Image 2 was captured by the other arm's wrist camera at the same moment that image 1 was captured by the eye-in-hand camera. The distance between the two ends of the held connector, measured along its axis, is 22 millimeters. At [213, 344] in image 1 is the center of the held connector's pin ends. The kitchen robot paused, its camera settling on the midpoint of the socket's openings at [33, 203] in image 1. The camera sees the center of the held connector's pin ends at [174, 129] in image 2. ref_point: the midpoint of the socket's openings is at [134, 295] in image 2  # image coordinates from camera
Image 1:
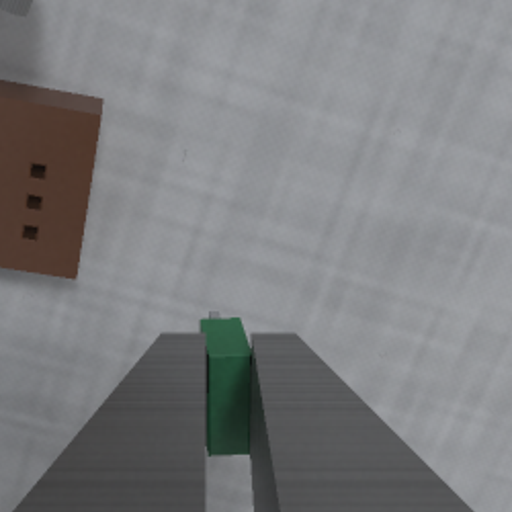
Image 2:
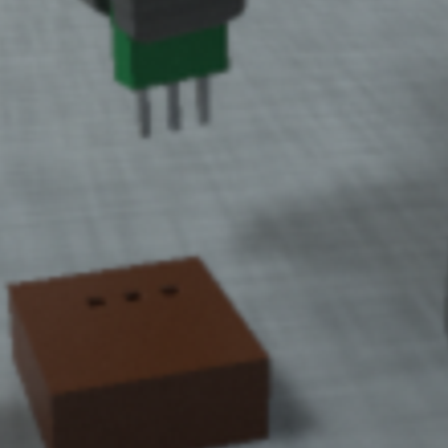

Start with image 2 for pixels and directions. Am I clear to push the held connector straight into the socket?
No. Roll the held connector 11° clockwise, as seen from its tail end. Move the held connector 6.3 mm left and 34.4 mm toward the camera. Then guide it straight in.
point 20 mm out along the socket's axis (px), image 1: [22, 245]
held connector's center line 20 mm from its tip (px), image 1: [228, 400]
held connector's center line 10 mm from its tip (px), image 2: [171, 66]
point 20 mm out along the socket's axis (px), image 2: [129, 155]
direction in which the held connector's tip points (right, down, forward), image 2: [0.05, 0.90, 0.43]
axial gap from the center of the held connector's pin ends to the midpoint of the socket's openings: 9.9 mm
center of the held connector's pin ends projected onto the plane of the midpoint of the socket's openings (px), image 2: [175, 189]
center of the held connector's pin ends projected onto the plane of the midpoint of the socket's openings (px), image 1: [209, 320]
